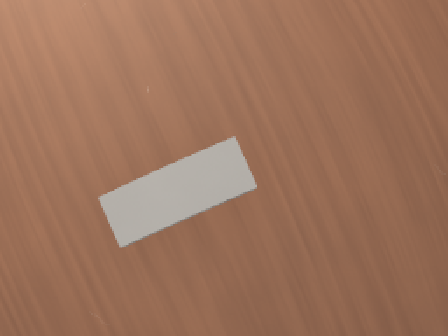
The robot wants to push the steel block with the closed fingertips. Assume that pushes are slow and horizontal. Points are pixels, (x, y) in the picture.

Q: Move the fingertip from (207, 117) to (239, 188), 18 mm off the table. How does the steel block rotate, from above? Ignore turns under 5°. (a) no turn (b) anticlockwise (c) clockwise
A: c

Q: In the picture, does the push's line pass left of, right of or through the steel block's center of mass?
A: Right of it

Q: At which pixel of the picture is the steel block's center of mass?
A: (178, 192)

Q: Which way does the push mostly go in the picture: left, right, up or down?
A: down
